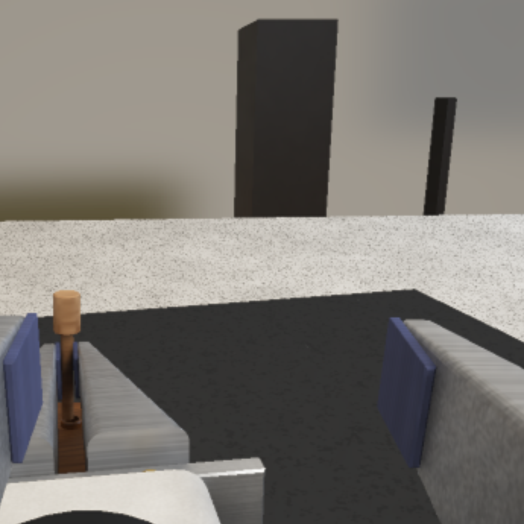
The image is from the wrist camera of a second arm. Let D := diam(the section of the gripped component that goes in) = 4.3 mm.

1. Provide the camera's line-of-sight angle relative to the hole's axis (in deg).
64
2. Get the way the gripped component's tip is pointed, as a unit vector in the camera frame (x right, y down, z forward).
[-0.03, 0.96, 0.29]
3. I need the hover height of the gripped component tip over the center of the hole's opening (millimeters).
1
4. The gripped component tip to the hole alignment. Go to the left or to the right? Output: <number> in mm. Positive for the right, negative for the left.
1
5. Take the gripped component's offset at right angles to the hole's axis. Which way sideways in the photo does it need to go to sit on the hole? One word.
right
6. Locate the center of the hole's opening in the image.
(71, 419)
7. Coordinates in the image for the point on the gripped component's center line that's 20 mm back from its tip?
(67, 366)
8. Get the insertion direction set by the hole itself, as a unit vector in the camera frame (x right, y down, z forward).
[0.01, 0.96, 0.30]
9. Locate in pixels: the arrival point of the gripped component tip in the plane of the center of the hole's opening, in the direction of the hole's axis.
(67, 421)
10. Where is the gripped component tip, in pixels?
(67, 418)
